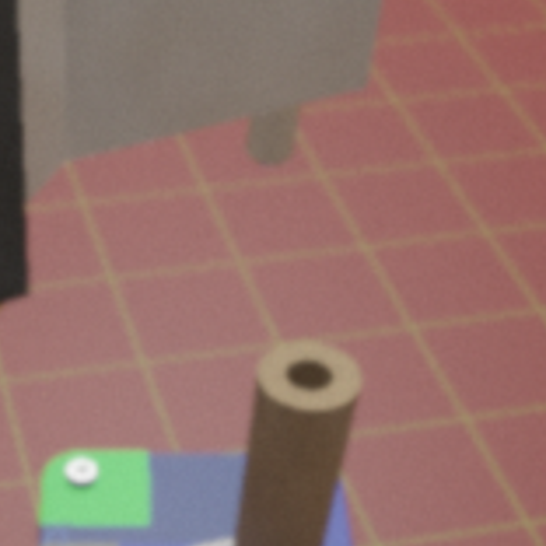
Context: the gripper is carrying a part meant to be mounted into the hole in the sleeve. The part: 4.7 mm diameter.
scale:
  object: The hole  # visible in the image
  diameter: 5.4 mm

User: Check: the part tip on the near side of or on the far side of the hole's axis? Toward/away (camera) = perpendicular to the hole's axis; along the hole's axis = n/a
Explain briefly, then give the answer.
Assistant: Tip at (268, 156), hole at (309, 375)
Gap along the axis ≈ 22.6 mm
Pushed straight in, it lands at (244, 339)
Its miss has a component of 26.5 px to the far side
Scale that way ≈ 5.75 px/mm
Offset = 26.5 / 5.75 = 4.6 mm
Answer: Far side
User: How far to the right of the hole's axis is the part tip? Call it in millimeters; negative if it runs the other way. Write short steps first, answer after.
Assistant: Tip at (268, 156), hole at (309, 375)
Gap along the axis ≈ 22.6 mm
Pushed straight in, it lands at (244, 339)
Its miss has a component of 69.7 px left
Scale that way ≈ 9.06 px/mm
Offset = 69.7 / 9.06 = 7.7 mm
Answer: -7.7
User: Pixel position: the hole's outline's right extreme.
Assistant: (333, 378)
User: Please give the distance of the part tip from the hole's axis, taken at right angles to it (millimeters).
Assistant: 9.0 mm
